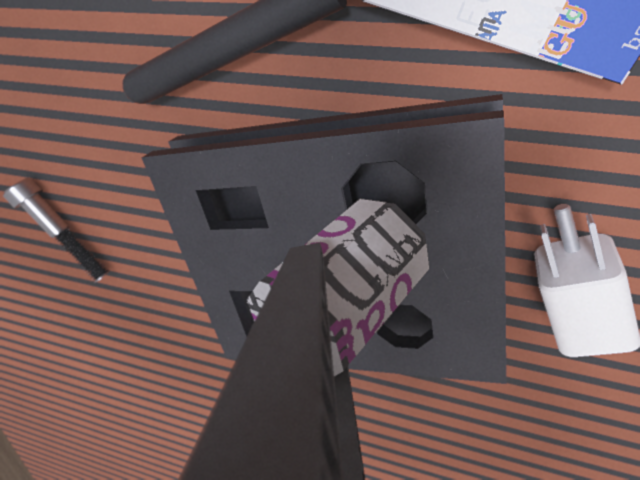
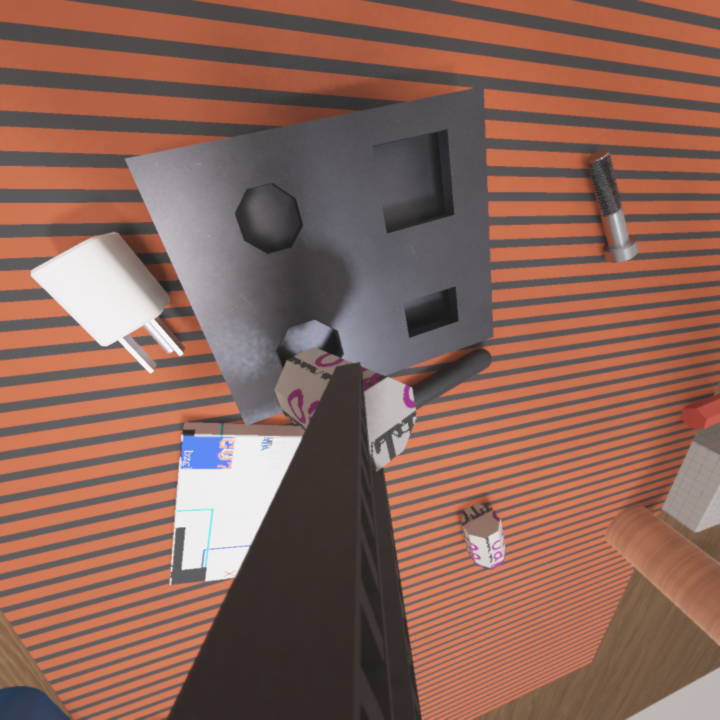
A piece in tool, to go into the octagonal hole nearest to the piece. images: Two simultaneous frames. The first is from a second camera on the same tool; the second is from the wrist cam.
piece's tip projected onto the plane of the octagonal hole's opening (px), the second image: (299, 357)
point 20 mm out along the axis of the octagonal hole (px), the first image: (370, 233)
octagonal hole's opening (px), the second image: (311, 352)
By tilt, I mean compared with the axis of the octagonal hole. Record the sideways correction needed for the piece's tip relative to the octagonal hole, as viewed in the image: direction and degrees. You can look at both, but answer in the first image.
Left, 17.8°
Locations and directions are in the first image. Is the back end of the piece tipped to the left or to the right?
left
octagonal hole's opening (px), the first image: (383, 201)
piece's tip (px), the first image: (384, 243)
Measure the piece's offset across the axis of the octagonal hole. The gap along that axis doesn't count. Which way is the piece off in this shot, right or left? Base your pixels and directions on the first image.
It's off to the right.
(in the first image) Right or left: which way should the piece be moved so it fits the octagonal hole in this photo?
left
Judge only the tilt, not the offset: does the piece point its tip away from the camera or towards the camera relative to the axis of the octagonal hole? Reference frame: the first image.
towards
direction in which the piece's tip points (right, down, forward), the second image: [-0.61, -0.23, 0.76]
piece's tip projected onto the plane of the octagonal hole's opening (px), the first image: (400, 199)
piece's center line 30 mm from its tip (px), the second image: (363, 414)
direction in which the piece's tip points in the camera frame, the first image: [0.61, -0.51, 0.61]
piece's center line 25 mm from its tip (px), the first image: (329, 297)
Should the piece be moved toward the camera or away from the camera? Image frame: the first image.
away from the camera
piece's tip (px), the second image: (310, 385)
